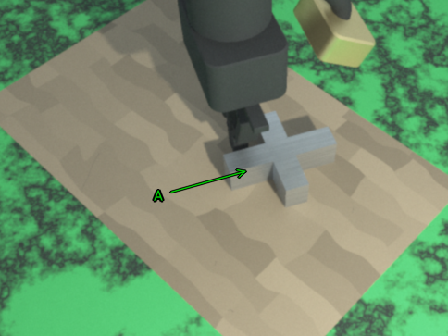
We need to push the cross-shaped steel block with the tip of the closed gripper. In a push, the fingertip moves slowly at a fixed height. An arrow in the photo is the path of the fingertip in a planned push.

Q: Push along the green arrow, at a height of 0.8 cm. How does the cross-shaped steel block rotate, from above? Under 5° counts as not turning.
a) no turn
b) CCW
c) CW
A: a
